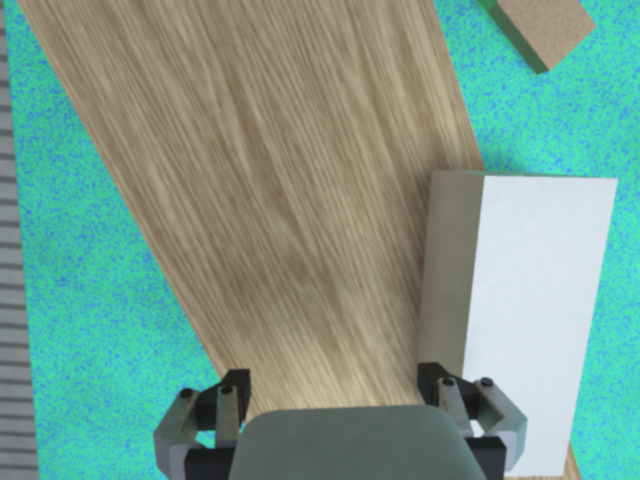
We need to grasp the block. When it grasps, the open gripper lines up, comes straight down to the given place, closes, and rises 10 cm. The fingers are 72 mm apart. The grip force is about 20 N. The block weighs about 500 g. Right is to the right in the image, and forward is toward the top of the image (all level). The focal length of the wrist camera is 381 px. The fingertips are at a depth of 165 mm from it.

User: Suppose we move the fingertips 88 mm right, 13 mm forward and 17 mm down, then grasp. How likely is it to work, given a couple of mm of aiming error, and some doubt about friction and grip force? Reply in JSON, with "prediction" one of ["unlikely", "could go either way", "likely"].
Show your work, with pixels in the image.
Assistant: Open fingertips: (441, 331) and (589, 326)
Their height above the table: 58 mm
Way in: clear.
The fingers overlap it by 9 mm from their tips.
Width at the pads: 56 mm
Once gripped, the pads press on it head-on.
Weight: about 500 g
Center of mass: (492, 311), 3 mm horizontally from the middle of where it's gripped
The pads can hold that.
Answer: {"prediction": "likely"}
